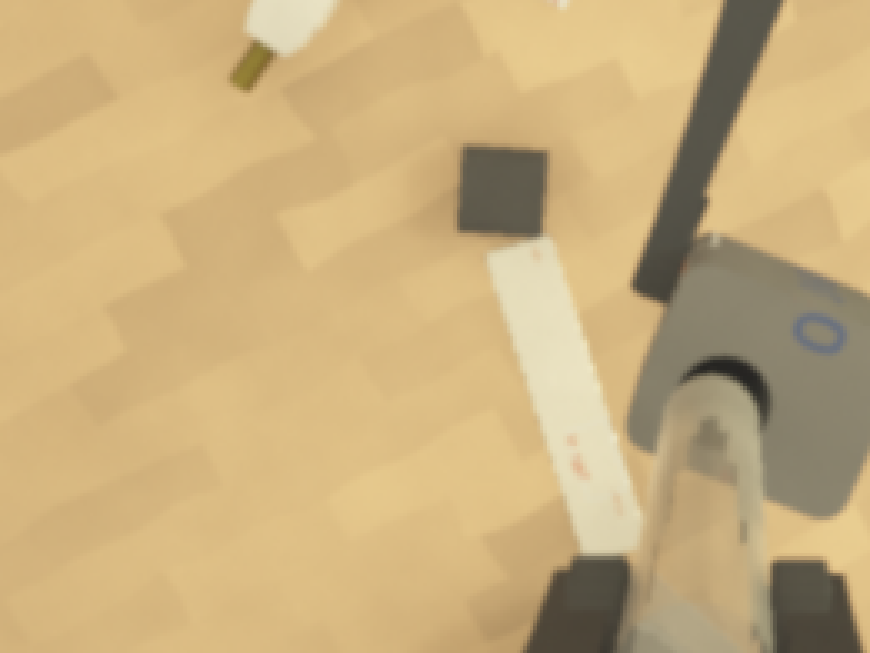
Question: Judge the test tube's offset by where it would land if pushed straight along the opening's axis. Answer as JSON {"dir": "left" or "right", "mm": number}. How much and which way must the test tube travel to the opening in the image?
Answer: {"dir": "right", "mm": 2.0}
